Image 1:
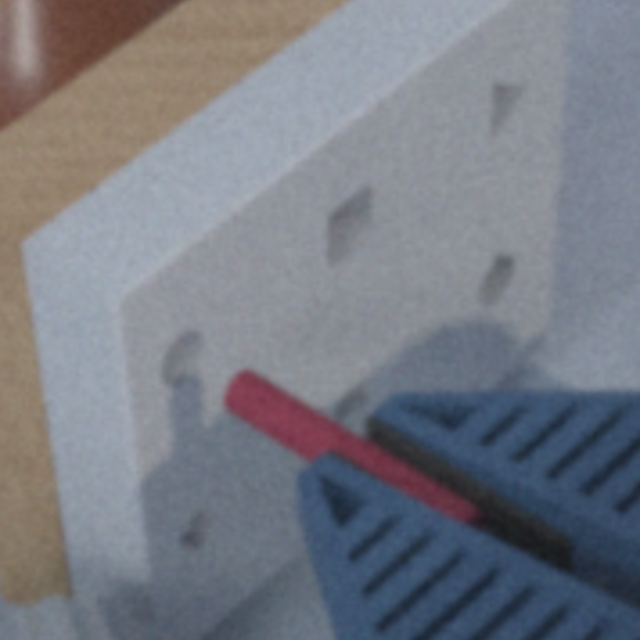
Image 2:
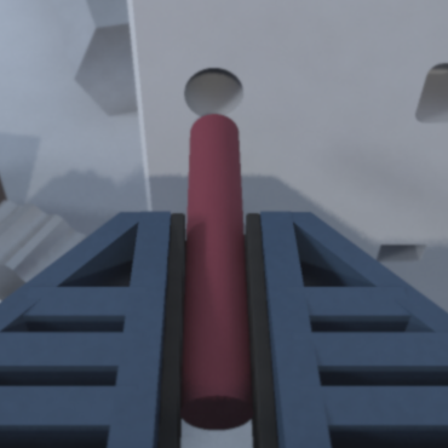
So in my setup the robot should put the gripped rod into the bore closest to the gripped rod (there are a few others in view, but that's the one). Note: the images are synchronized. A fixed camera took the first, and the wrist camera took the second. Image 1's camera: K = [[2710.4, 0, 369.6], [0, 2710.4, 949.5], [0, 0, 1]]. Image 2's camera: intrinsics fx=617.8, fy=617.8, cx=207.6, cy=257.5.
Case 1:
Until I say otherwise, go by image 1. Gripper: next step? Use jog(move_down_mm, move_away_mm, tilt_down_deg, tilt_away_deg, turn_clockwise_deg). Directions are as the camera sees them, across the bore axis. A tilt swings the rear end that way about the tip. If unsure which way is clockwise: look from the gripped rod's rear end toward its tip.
jog(0.3, 0.5, 0, 0, 0)
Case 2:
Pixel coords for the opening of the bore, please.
[182, 358]
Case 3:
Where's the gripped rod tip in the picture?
[239, 390]
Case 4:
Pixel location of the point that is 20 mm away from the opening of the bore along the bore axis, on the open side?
[326, 448]
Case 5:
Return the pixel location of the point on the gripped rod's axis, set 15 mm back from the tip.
[348, 458]
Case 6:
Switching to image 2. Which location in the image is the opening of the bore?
[213, 94]
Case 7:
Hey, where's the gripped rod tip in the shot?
[214, 134]
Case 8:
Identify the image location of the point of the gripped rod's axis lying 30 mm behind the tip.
[216, 401]
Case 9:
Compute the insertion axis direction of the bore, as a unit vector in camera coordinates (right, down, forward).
[0.00, -0.74, 0.67]
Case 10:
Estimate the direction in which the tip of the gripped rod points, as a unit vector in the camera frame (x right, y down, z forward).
[0.00, -0.75, 0.67]
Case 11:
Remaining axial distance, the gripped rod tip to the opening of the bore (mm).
8 mm
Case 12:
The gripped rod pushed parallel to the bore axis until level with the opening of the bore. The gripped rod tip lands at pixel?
[214, 89]
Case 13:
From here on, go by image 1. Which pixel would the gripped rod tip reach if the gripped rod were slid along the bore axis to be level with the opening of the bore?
[182, 354]
